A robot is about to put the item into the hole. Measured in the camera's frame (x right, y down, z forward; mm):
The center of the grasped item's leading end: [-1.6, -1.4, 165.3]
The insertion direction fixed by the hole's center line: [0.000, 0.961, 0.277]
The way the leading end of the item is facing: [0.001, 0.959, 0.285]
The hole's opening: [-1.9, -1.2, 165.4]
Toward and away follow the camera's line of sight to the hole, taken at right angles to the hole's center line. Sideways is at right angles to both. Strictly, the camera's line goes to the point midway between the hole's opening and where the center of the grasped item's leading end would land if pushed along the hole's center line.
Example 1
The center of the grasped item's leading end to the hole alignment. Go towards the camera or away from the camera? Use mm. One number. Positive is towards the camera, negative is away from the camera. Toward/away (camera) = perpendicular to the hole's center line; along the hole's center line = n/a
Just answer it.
0
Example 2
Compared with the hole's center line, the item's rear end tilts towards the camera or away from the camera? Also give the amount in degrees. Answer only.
0°
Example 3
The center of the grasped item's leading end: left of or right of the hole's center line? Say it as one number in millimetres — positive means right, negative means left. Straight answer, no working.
0
